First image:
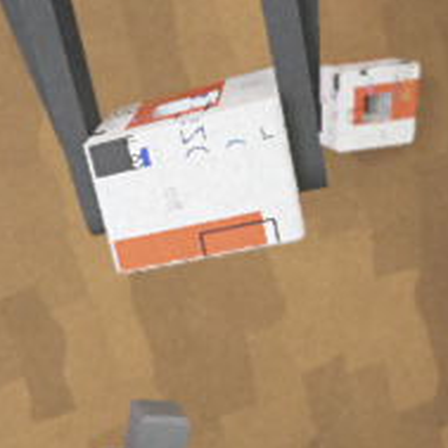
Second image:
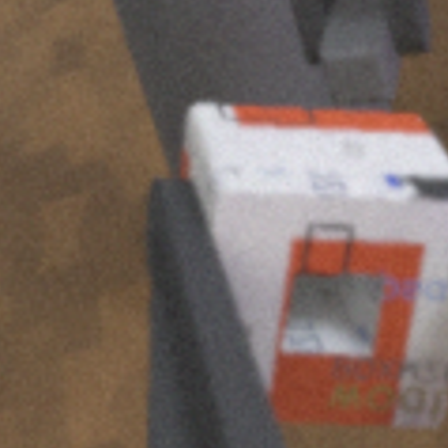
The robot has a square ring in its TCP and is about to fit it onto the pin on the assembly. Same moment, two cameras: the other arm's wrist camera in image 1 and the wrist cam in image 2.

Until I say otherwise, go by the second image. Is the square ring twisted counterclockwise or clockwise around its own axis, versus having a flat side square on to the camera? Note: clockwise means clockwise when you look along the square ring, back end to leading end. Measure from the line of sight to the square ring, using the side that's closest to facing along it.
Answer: clockwise

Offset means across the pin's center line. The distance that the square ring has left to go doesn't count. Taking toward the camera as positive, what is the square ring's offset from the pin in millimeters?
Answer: -1.6 mm

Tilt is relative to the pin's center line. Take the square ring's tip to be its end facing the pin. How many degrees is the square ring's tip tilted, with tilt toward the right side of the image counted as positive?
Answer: -20°

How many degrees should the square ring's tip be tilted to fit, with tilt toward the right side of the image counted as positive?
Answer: 20°

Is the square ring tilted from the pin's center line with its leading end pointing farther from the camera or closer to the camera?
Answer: farther

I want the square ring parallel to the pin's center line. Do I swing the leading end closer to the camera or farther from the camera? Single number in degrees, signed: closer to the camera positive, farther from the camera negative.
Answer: 9

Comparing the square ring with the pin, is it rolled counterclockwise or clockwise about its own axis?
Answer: clockwise

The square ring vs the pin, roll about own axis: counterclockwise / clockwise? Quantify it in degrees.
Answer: 20 deg clockwise

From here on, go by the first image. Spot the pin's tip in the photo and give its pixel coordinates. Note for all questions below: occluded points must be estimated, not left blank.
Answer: (160, 408)

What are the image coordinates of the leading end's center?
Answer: (212, 229)

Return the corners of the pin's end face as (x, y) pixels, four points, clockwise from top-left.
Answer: (137, 399), (174, 401), (184, 417), (145, 415)

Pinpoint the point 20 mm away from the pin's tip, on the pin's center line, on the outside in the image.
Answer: (178, 295)

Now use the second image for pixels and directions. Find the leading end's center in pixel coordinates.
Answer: (291, 213)

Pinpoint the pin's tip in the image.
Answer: (355, 79)

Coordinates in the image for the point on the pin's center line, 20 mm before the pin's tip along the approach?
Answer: (336, 158)

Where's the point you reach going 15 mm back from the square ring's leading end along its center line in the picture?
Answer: (321, 285)

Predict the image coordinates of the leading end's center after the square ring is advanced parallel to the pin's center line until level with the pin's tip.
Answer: (327, 82)

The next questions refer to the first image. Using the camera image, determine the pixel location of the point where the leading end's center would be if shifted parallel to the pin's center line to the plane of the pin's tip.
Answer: (182, 409)

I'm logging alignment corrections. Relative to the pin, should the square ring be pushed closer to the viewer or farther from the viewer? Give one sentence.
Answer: It should be pushed closer to the viewer.
